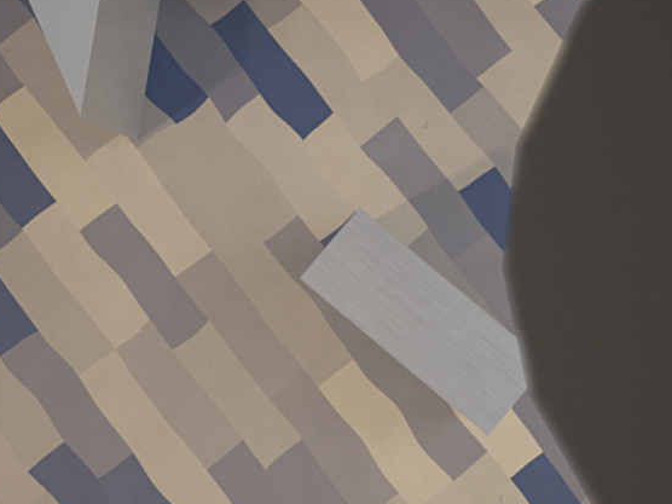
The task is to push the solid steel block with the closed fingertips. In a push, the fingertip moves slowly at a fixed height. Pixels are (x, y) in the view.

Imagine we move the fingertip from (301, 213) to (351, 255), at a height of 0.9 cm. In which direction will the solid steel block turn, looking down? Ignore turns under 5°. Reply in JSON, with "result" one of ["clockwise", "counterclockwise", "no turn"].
{"result": "no turn"}
